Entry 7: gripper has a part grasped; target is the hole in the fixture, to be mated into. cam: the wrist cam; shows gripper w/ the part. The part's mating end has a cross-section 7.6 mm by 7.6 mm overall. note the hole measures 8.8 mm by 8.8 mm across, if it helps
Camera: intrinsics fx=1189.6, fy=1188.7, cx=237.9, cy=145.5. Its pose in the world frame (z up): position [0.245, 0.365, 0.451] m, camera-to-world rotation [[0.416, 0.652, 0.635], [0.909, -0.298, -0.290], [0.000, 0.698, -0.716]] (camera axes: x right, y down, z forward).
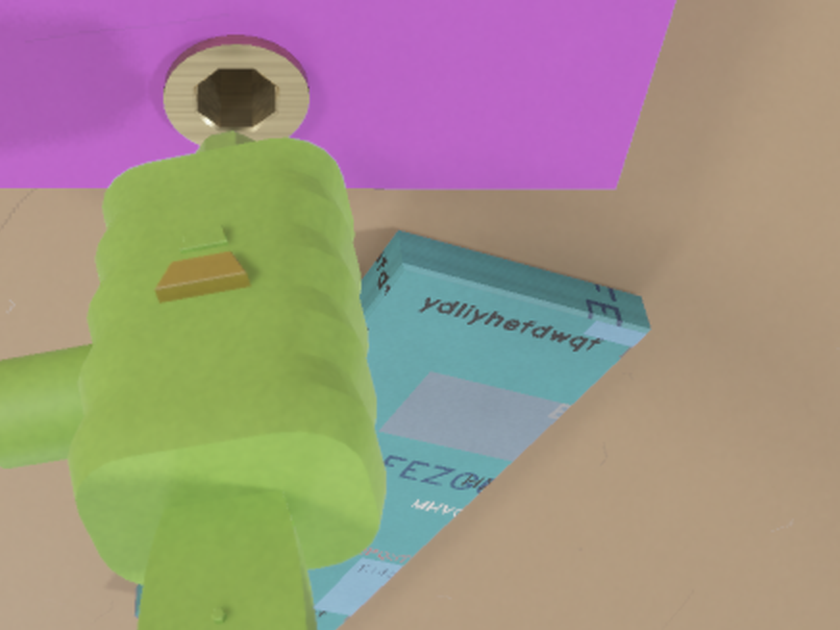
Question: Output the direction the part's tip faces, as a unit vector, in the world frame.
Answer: [0.12, -0.06, -0.99]
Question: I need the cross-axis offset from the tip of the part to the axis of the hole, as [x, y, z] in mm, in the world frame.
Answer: [1.6, 0.0, 0.0]
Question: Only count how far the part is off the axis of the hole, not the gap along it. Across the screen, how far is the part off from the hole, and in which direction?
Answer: 1 mm to the left
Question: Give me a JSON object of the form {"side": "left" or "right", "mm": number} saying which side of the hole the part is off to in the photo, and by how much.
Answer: {"side": "left", "mm": 1}
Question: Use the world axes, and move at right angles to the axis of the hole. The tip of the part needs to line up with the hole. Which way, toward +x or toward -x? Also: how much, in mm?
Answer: 2 mm +x
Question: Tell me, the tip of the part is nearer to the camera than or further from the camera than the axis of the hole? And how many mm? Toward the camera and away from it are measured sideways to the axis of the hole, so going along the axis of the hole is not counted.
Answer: 1 mm nearer
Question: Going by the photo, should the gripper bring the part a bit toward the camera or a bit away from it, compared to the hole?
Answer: A bit away from the camera, 1 mm.
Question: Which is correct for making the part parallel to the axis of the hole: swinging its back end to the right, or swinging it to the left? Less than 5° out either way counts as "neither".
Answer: neither
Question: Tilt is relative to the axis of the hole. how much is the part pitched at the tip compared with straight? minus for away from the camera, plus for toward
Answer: -8°
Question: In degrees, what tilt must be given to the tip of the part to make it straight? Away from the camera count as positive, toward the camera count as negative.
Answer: -8°
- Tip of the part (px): (229, 155)
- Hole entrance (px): (236, 100)
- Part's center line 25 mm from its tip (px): (229, 330)
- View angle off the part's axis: 37°
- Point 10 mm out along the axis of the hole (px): (236, 165)
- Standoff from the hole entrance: 10 mm
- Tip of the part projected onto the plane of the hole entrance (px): (230, 90)
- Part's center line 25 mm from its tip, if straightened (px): (227, 357)
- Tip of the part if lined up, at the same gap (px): (236, 166)
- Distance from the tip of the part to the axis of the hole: 2 mm
